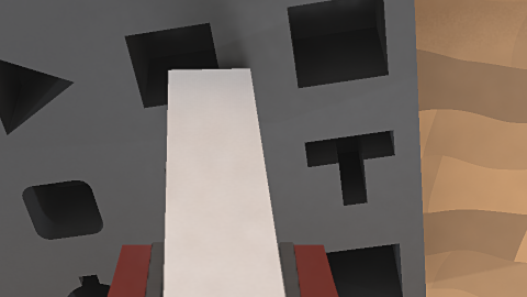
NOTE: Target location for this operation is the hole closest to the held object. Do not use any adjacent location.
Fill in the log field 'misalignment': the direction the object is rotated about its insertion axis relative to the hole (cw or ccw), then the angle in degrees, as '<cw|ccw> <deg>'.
cw 10
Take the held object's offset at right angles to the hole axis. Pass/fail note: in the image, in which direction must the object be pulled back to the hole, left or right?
Left
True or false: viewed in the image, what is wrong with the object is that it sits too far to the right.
True
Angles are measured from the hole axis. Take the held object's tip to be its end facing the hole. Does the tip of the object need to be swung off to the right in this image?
Yes.
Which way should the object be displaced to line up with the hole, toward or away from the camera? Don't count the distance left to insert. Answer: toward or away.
toward
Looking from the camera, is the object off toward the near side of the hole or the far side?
Far side
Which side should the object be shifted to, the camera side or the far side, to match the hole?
The camera side, 7.8 mm.
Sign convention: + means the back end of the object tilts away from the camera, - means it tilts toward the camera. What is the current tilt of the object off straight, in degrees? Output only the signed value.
-8
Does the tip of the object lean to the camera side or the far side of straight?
It leans to the far side, by 8°.
